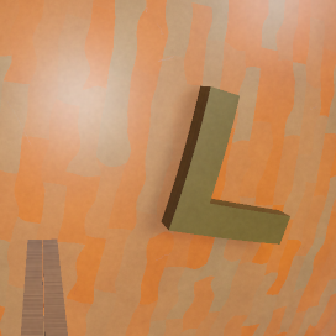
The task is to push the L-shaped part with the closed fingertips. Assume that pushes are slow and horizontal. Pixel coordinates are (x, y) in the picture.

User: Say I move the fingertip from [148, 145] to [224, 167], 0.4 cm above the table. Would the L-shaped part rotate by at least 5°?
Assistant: Yes.
